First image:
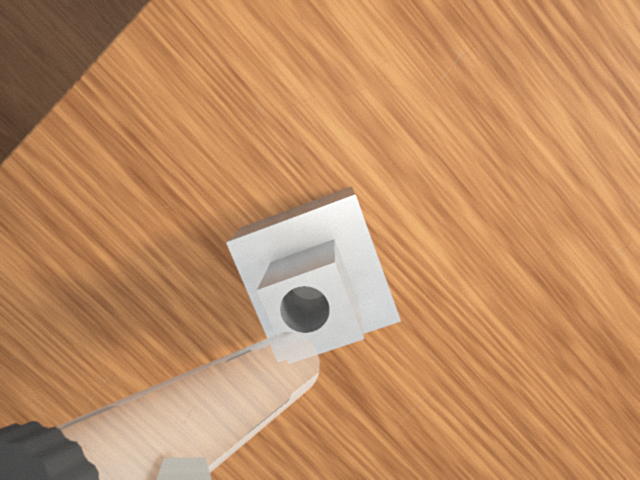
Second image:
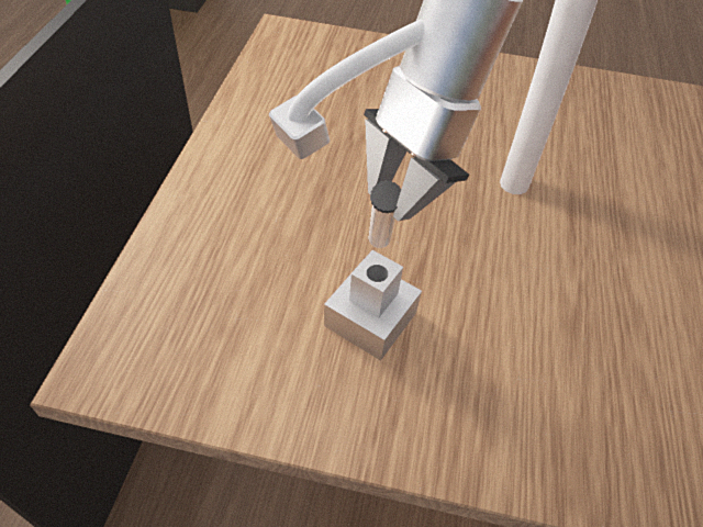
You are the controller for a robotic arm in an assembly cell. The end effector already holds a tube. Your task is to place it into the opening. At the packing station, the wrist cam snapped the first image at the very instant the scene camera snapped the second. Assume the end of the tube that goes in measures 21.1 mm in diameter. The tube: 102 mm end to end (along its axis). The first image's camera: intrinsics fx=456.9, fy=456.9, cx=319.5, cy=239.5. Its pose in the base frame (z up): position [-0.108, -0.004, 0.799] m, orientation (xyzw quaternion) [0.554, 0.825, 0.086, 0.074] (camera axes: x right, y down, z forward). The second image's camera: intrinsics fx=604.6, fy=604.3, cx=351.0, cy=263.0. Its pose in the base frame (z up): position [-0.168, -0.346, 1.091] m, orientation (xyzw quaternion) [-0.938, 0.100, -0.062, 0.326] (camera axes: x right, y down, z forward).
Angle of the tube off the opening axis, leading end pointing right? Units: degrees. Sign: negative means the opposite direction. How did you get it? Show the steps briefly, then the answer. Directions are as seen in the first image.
Leading end at (291, 362)
50 mm back along its center line: (213, 410)
If it were straight, that would be at (272, 466)
The difference has a component of 68.0 px left
At about 4.28 px/mm, that's 68.0 / 4.28 = 15.9 mm
Its rear end leans asin(15.9 / 50) = 19° that way, so its leading end points right
Final answer: 19
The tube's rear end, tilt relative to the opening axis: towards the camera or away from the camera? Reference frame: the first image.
Towards
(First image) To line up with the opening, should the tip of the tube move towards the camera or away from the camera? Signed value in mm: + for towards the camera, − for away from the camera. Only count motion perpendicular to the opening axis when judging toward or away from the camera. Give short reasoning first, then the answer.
The first image: leading end at (291, 362), opening at (304, 309)
The second image: leading end at (379, 238), opening at (377, 273)
Let g be the gap along the axis, d the offset away from the first image's camera, and s the offset to the right in the first image
s ≈ -1.9 mm
In the first image it looks 18.2 mm out along the axis: 0.37 g + 0.93 d + 0.01 s = 18.2
In the second image it looks 33.5 mm out along the axis: 0.62 g + 0.43 d + 0.66 s = 33.5
Solving: g = 58.7 mm, d = -3.7 mm
Final answer: -3.7
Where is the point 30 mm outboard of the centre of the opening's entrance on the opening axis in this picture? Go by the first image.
(300, 337)
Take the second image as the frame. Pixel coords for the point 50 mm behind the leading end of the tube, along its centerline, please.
(382, 219)
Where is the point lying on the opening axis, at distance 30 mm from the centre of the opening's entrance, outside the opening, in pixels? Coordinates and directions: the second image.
(379, 254)
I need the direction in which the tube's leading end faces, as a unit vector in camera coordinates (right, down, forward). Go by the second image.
[-0.01, 0.29, 0.96]
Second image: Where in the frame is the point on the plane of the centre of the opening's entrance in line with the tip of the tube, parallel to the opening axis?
(374, 275)
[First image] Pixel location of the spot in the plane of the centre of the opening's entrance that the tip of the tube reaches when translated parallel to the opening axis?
(302, 300)
